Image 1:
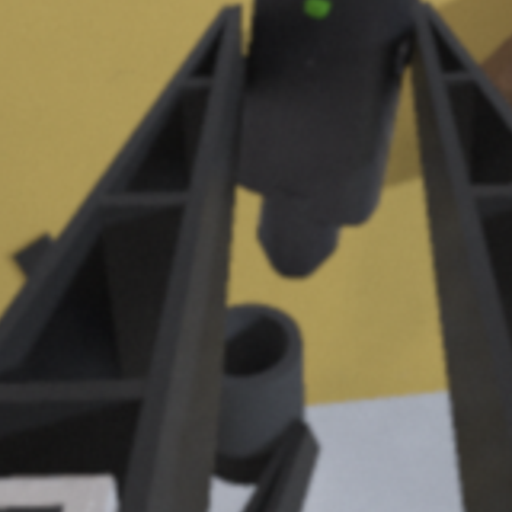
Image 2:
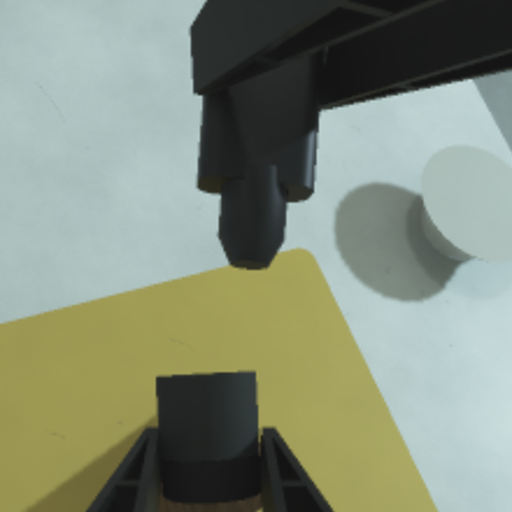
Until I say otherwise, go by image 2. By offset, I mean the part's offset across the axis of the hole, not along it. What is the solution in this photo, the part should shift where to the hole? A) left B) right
A

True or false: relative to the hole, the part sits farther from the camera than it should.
True

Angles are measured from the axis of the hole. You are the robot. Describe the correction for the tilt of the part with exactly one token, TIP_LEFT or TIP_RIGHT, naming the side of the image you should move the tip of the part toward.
TIP_RIGHT

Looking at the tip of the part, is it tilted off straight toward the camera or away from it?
Toward

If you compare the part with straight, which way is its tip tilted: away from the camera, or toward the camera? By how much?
Toward the camera, 5 degrees
